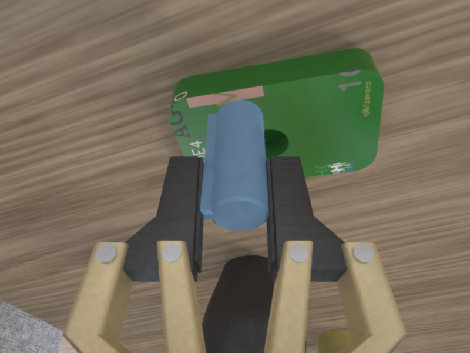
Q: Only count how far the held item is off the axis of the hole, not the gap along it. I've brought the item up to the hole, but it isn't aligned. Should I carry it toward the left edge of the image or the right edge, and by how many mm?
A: The right edge, 9.9 mm
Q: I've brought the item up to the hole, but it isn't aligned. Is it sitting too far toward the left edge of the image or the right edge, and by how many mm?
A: The left edge, 9.9 mm
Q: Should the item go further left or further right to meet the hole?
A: right
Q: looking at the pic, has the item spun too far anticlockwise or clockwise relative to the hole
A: clockwise
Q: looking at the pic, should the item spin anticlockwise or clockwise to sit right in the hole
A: anticlockwise
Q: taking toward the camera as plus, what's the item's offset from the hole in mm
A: +26.4 mm
